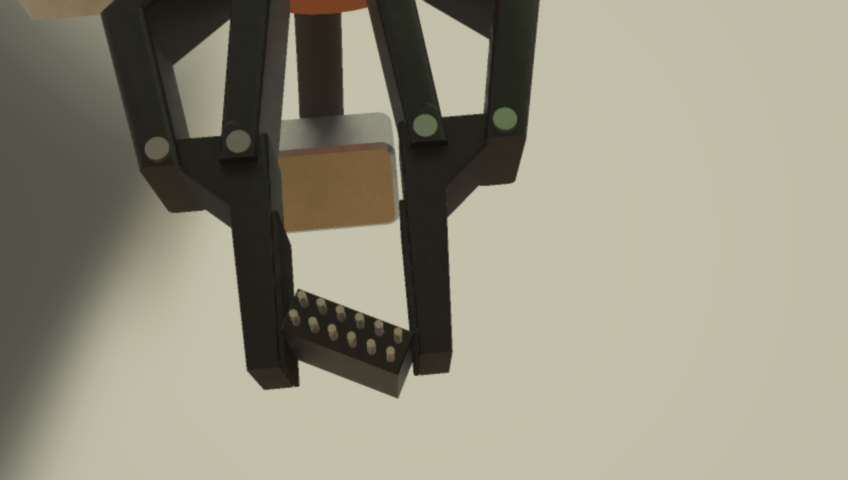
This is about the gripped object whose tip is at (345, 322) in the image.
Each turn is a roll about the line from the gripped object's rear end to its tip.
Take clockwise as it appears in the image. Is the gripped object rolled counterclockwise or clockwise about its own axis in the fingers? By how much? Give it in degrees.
26° clockwise

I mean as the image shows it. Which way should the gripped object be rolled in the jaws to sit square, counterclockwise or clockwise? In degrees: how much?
26° counterclockwise

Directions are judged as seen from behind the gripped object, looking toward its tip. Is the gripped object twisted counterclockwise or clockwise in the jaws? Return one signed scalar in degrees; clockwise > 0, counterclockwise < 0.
-26
